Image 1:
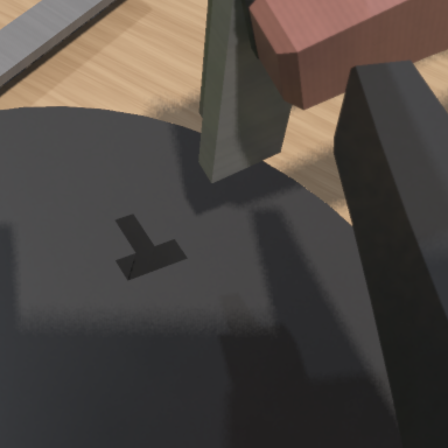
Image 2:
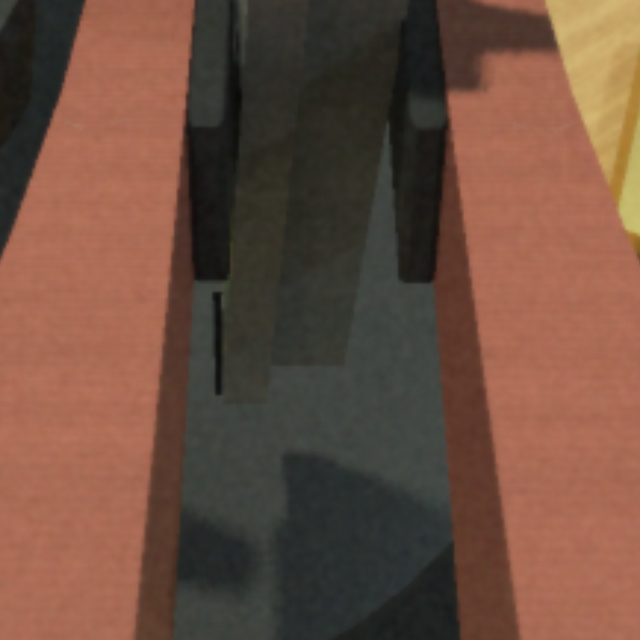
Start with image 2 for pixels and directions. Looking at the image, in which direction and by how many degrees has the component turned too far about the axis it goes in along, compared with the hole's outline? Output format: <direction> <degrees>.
clockwise 2
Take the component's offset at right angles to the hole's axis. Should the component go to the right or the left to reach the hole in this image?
The right
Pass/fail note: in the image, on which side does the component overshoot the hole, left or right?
Left
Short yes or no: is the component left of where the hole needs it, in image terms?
Yes
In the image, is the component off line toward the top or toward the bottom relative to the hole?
Toward the bottom
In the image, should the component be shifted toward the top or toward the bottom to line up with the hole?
Toward the top
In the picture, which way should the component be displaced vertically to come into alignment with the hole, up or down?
Up
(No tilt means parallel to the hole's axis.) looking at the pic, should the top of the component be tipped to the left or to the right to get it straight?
right
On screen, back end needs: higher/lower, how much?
Lower, 15°
